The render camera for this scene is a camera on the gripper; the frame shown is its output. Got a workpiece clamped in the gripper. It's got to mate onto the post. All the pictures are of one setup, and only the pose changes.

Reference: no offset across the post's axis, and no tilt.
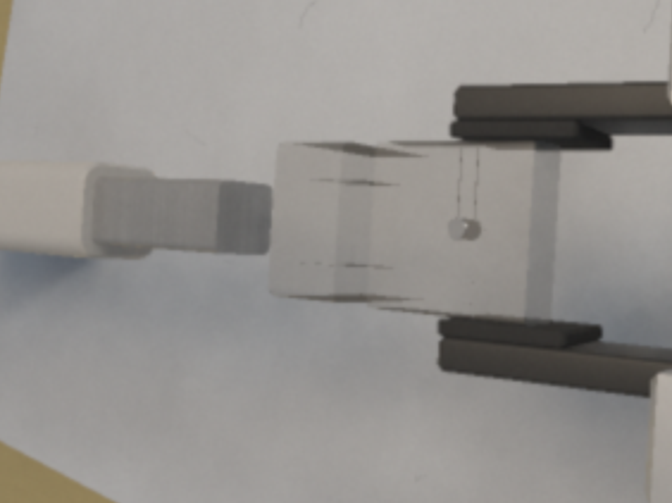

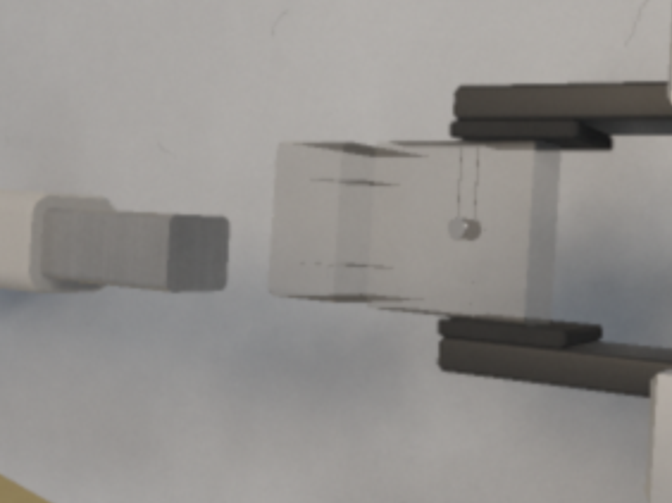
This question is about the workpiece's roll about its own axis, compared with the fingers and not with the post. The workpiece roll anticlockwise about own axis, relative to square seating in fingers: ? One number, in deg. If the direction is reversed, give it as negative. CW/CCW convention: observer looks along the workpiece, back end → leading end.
0.0
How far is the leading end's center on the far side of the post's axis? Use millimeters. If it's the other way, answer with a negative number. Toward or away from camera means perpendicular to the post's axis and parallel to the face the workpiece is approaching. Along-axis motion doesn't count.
9.1
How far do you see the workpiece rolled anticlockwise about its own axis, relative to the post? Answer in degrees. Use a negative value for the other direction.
-0.9
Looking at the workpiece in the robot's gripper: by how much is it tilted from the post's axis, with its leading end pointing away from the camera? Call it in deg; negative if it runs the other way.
0.0
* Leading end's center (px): x=323, y=222
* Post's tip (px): x=199, y=253
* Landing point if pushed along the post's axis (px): x=246, y=218

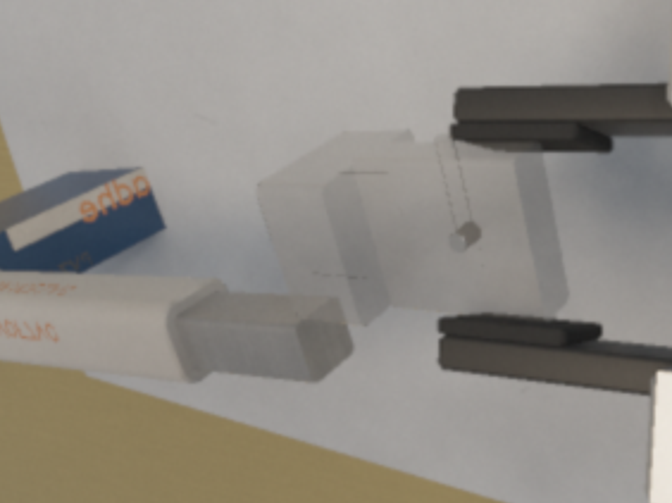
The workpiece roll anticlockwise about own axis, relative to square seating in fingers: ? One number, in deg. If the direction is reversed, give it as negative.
29.0
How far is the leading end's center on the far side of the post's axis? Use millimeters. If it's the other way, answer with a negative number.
-16.3
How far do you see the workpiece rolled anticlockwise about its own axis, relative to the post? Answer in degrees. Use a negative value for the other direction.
2.3
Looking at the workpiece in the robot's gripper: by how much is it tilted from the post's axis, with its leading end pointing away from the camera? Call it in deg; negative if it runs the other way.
-1.5
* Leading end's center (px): x=323, y=222
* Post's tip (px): x=326, y=339
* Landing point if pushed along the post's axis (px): x=261, y=223

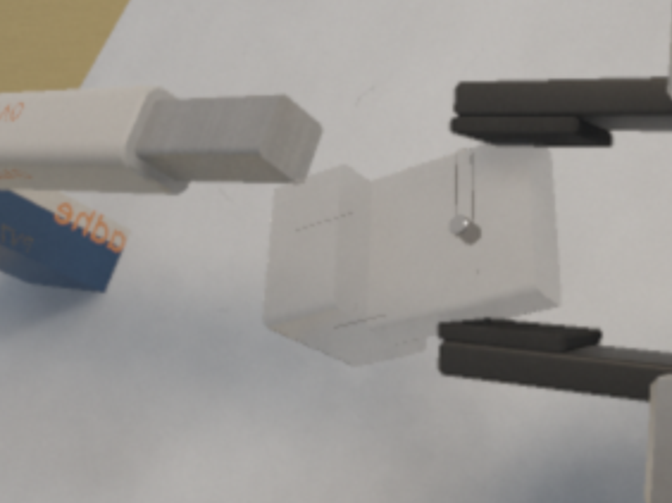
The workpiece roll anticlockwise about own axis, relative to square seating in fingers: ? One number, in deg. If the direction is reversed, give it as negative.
-21.0
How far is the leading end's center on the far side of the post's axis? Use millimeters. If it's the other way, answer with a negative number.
-9.9
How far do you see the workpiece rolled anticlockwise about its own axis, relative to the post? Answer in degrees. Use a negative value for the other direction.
1.9
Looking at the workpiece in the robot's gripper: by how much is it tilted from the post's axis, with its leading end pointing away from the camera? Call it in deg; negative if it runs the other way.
-5.3
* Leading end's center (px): x=317, y=279
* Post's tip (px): x=292, y=140
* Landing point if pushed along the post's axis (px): x=243, y=272

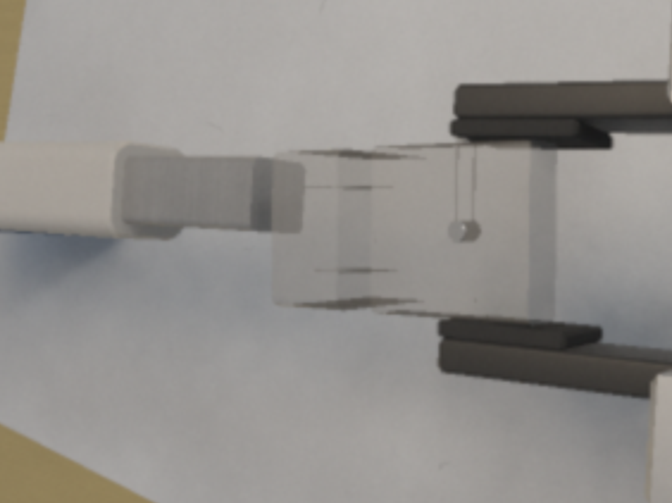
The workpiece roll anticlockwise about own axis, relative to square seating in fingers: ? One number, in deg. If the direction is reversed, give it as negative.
2.8
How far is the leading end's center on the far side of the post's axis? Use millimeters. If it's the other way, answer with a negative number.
-1.6
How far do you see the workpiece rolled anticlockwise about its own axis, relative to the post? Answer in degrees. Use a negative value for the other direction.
2.8
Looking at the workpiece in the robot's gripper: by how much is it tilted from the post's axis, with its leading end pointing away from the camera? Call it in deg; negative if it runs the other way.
0.2
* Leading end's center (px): x=323, y=228
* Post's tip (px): x=278, y=196
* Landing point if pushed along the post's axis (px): x=270, y=225

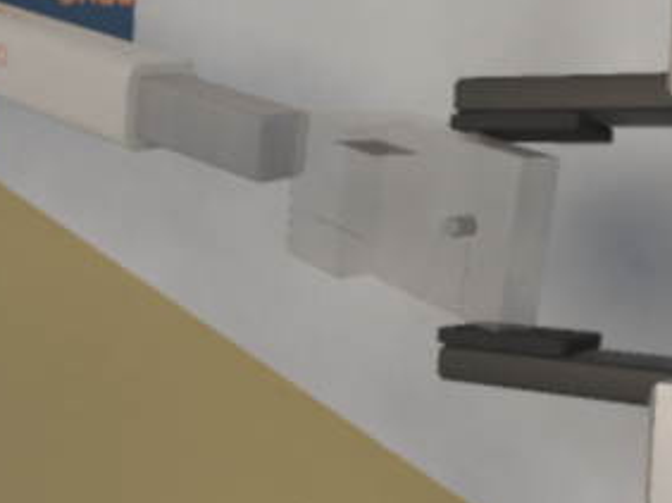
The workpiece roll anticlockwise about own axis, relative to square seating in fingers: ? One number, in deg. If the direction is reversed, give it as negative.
8.6
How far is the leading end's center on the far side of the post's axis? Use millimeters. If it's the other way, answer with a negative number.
-4.6
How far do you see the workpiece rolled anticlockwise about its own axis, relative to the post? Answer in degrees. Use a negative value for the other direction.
-1.3
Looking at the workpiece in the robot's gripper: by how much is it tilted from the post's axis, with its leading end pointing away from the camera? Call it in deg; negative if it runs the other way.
13.3
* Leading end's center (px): x=351, y=179
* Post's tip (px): x=283, y=146
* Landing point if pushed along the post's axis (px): x=262, y=149
